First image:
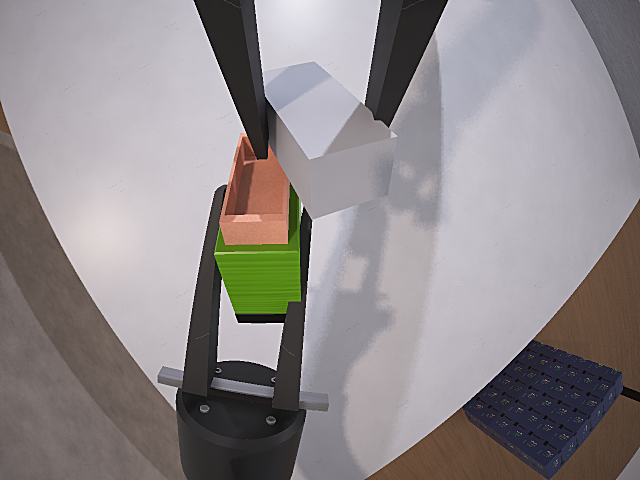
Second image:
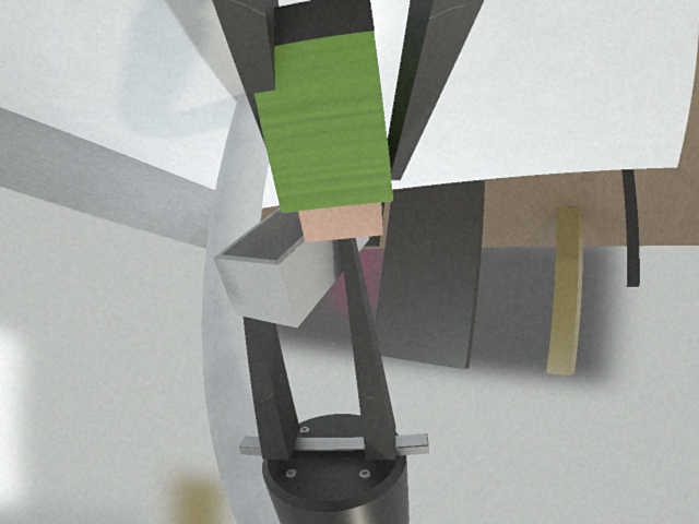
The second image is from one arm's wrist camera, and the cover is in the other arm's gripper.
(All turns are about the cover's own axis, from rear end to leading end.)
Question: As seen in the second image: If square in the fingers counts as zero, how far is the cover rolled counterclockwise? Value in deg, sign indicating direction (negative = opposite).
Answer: -21.6
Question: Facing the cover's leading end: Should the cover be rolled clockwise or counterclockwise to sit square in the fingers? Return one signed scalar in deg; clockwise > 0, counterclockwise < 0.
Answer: -21.6
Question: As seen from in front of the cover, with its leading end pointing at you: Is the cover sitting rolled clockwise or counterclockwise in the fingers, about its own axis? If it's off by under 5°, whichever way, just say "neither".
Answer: Clockwise
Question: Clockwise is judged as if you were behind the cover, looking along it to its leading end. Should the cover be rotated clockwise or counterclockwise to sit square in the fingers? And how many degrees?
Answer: Clockwise, 21.6°
